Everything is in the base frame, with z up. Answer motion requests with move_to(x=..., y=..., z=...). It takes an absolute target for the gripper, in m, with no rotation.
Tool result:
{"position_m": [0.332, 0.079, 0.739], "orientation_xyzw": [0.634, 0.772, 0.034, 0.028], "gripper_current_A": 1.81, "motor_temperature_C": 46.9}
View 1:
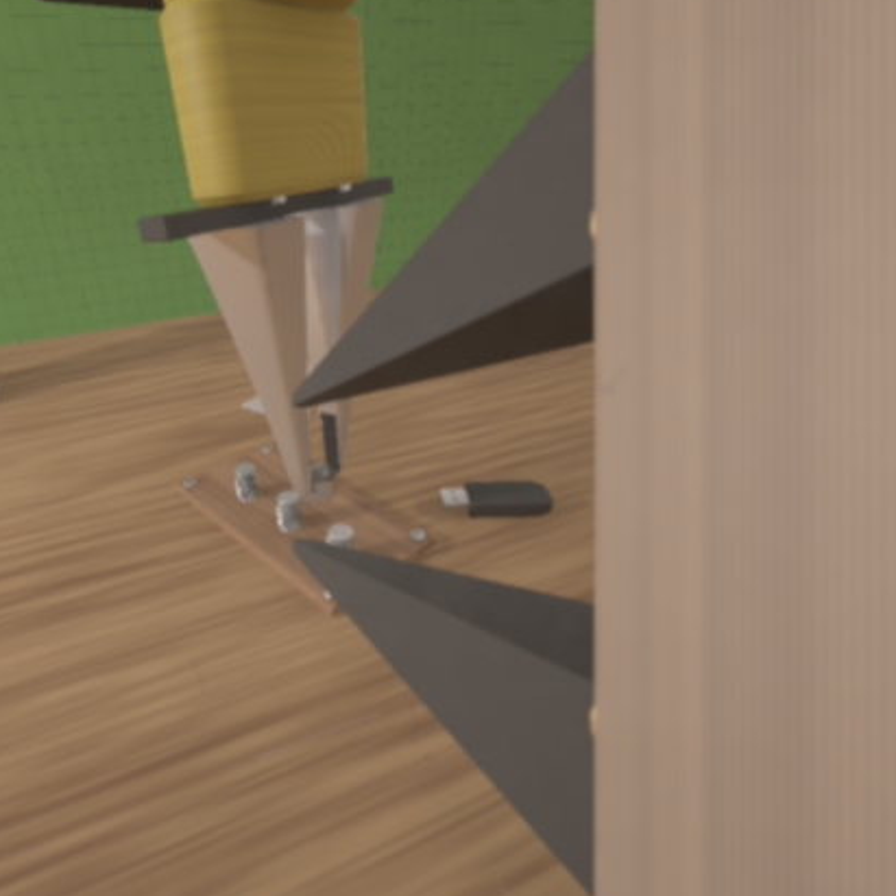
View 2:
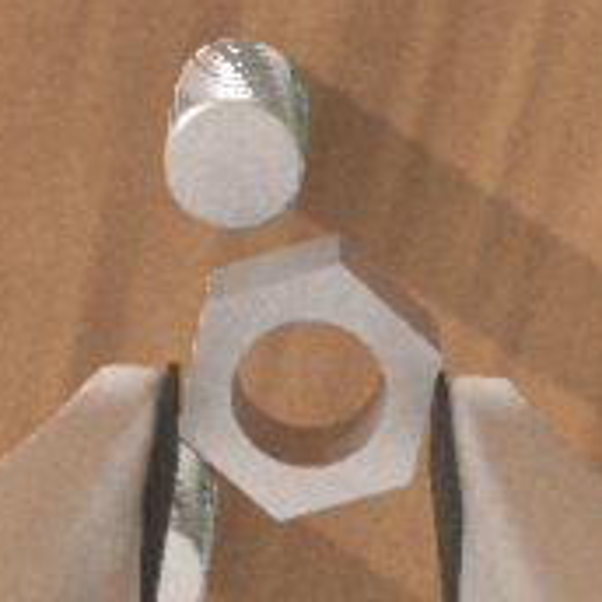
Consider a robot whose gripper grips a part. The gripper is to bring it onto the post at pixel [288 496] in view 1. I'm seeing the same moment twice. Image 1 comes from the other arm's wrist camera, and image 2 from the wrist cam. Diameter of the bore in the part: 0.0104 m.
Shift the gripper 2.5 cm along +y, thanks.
move_to(x=0.332, y=0.104, z=0.739)
